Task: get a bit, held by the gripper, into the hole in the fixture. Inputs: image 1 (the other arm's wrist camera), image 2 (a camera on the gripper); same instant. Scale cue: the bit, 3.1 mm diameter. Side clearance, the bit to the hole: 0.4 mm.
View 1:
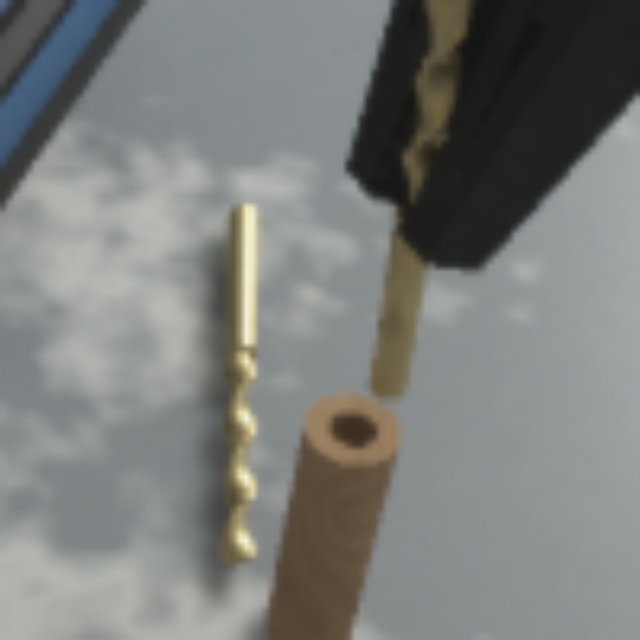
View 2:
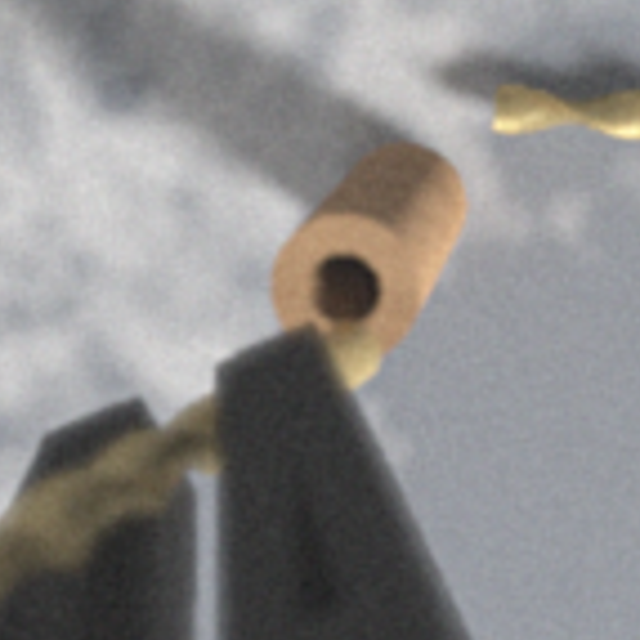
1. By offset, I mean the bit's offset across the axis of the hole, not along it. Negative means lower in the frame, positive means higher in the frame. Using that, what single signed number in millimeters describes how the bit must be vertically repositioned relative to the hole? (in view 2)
+2.3 mm
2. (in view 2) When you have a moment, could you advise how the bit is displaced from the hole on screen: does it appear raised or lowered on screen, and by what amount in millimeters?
Lowered, 2.3 mm
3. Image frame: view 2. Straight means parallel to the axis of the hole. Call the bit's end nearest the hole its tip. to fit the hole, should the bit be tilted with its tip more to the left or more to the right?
left
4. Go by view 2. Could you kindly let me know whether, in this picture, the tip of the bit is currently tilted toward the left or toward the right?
The tip is tilted toward the right.
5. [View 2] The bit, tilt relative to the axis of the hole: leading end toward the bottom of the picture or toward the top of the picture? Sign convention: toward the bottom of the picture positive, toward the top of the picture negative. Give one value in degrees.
4
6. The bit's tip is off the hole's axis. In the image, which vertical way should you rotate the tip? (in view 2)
Up
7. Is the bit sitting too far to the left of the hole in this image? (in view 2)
No
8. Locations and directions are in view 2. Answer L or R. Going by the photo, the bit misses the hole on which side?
R
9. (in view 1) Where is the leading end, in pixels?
x=387, y=388
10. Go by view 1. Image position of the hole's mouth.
x=353, y=429
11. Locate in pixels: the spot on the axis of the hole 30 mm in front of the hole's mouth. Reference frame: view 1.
x=415, y=149
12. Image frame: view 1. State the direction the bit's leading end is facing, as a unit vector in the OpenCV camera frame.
[-0.01, 0.46, 0.89]
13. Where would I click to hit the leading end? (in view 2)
x=352, y=351
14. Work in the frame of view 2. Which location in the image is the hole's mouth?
x=344, y=289
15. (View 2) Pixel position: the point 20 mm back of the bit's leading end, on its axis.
x=221, y=429
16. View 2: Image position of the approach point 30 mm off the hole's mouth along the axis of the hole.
x=227, y=456
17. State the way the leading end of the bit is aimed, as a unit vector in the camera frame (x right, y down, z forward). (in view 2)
[0.34, 0.02, 0.94]
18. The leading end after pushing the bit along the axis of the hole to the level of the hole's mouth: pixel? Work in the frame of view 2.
x=363, y=332
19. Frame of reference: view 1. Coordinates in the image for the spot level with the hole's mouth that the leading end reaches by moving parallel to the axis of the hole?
x=379, y=422
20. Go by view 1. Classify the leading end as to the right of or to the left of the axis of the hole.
Right
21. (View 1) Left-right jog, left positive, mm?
2.0 mm
